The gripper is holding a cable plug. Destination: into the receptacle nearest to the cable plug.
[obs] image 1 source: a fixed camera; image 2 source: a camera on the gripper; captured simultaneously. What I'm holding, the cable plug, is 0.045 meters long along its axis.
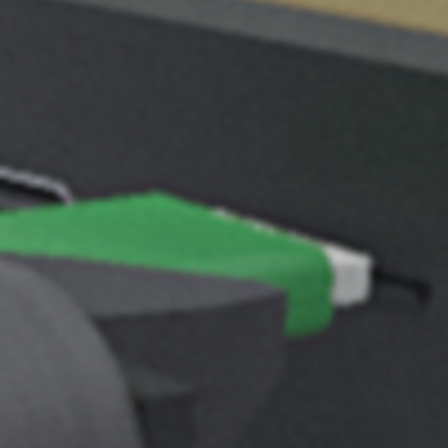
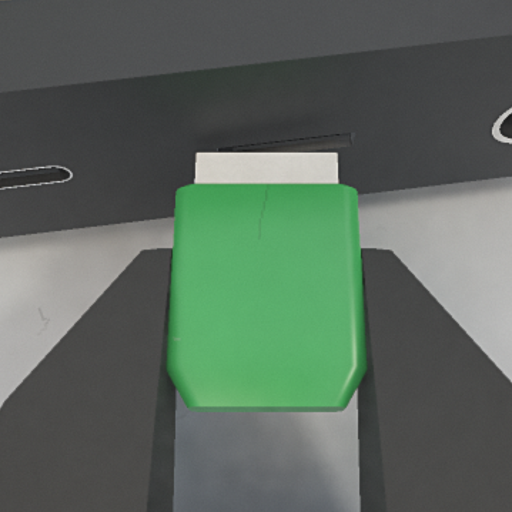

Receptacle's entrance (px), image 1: (338, 281)
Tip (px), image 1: (289, 253)
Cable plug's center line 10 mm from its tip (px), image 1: (221, 263)
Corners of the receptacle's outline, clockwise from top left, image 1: (250, 237), (431, 282), (429, 327), (248, 280)
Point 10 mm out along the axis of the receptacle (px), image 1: (278, 298)
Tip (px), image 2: (266, 158)
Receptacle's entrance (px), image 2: (286, 147)
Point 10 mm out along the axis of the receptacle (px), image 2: (294, 195)
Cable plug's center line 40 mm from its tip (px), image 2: (266, 378)
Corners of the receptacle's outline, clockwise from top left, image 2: (217, 148), (356, 132), (352, 145), (219, 161)
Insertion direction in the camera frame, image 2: [-0.13, -0.95, 0.28]
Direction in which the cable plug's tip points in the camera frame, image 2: [0.00, -0.95, 0.33]
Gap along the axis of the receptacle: 3 mm
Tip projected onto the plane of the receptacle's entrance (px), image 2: (264, 141)
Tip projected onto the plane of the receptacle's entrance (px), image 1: (309, 248)
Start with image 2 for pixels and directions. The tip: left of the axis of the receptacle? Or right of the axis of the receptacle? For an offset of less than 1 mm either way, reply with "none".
Left
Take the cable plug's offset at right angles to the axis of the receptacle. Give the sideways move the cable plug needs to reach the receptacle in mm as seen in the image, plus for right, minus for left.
+4 mm
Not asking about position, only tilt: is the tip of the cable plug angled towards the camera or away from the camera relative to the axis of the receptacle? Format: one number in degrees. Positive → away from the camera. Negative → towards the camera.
3
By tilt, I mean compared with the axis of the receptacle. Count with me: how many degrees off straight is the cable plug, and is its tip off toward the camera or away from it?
3 degrees, away from the camera.
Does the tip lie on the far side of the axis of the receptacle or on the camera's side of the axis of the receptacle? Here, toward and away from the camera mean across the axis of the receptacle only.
Camera's side
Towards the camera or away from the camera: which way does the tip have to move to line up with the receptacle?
Away
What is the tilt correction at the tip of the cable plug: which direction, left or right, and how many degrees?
Left, 7°
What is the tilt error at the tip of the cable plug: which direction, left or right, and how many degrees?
Right, 7°
